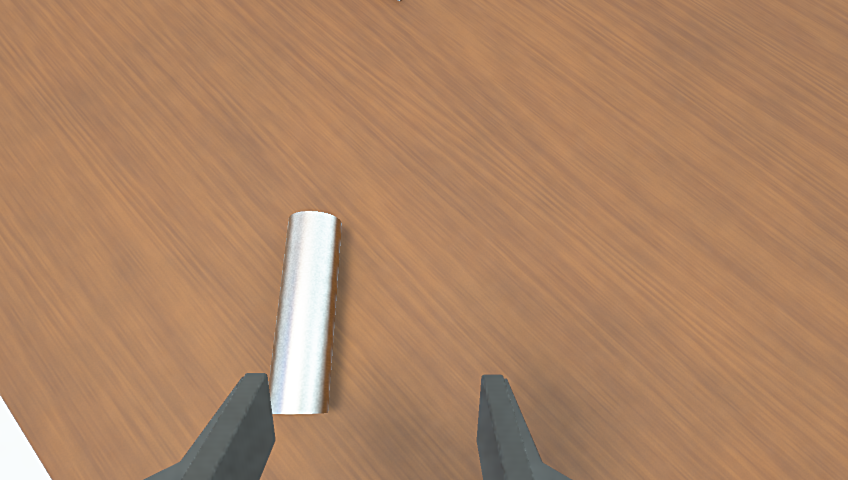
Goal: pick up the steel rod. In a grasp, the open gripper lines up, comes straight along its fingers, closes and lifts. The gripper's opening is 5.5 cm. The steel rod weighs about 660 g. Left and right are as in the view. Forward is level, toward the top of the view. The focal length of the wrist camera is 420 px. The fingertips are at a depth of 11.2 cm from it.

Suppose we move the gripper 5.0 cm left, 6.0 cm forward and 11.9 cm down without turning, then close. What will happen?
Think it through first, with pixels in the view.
Open fingertips: [263, 291] and [359, 292]
Their height above the table: 1.4 cm
Way in: clear.
The fingers overlap it by 3.1 cm from their tips.
Width at the pads: 3.1 cm
Once gripped, the pads press on it head-on.
Weight: about 660 g
Center of mass: [307, 309]
The pads can hold that.
Answer: It's held firmly, and lifts cleanly.

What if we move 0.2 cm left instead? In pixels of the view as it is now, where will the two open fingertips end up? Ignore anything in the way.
[263, 407] and [469, 408]

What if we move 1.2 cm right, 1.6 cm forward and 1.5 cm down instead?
[332, 349] and [507, 351]
